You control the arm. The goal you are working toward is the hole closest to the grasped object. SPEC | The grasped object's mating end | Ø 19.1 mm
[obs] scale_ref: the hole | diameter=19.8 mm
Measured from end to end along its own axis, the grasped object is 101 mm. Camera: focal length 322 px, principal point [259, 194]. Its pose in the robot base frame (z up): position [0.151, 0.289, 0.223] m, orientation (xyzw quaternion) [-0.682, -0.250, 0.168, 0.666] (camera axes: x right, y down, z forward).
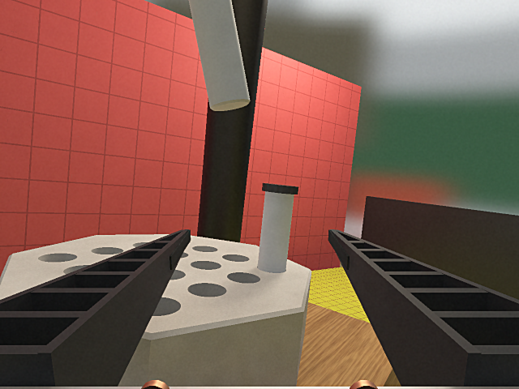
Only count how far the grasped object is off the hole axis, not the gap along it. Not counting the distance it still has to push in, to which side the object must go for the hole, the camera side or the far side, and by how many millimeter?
To the far side, 7.7 mm.
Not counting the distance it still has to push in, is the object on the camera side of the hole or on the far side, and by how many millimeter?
On the camera side, 7.7 mm.
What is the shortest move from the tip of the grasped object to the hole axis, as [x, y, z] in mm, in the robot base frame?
[-7.1, 4.0, 0.0]
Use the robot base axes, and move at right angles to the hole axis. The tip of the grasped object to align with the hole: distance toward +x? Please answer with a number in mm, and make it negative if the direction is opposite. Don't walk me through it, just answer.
-7.1
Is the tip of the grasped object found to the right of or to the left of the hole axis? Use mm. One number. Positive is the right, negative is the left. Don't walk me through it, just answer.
+2.6
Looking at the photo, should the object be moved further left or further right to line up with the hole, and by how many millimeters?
Further left, 2.6 mm
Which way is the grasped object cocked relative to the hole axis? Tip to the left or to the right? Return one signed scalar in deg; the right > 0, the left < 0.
+17
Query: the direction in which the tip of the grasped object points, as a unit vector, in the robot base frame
[0.21, 0.20, -0.96]
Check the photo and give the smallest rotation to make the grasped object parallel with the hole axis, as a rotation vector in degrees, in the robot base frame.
[-11, 12, 0]
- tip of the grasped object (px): [230, 106]
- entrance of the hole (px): [207, 289]
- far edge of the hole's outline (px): [208, 283]
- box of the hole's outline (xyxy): [187, 282, 226, 297]
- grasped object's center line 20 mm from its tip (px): [222, 63]
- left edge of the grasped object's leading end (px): [212, 109]
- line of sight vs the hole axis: 70°
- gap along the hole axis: 91.3 mm
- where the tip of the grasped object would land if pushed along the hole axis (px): [212, 295]
